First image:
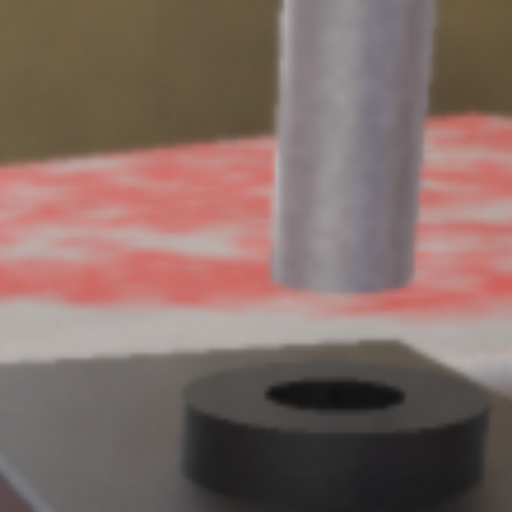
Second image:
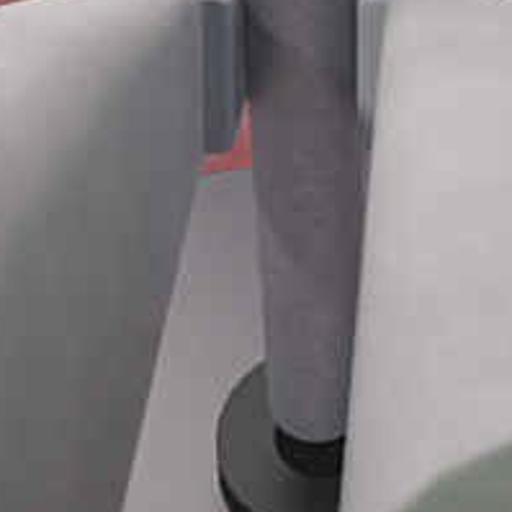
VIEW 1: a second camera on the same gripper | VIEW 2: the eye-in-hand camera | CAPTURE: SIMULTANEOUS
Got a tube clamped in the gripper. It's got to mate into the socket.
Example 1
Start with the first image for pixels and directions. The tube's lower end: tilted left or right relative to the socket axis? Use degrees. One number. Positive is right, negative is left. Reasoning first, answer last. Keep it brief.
Lower end at [340, 280]
10 mm back along its center line: [353, 84]
If it were straight, that would be at [353, 84]
The difference has a component of 0.0 px right
At about 18.5 px/mm, that's 0.0 / 18.5 = 0.0 mm
Its back end leans asin(0.0 / 10) = 0° that way
Answer: 0

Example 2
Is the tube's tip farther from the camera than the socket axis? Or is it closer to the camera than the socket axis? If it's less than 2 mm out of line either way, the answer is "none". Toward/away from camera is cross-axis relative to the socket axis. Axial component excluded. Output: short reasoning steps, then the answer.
The first image: lower end at [340, 280], socket at [335, 395]
The second image: lower end at [318, 397], socket at [324, 434]
Let g be the gap along the axis, d the offset away from the first image's camera, and s the offset to the right in the first image
s ≈ -0.1 mm
In the first image it looks 6.2 mm out along the axis: 0.98 g + 0.22 d = 6.2
In the second image it looks 2.9 mm out along the axis: 0.55 g + 0.81 d - 0.2 s = 2.9
Solving: g = 6.5 mm, d = -0.9 mm
Answer: none
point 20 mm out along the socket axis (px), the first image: [361, 12]
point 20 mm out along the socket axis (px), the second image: [317, 284]
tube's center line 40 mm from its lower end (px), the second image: [303, 56]
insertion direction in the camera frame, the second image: [0.00, 0.78, 0.63]
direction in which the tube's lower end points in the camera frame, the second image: [0.00, 0.78, 0.63]
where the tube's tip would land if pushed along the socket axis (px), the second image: [320, 444]
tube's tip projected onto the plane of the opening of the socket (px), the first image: [332, 399]

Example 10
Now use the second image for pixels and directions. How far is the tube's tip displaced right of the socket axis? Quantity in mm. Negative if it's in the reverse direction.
-0.4
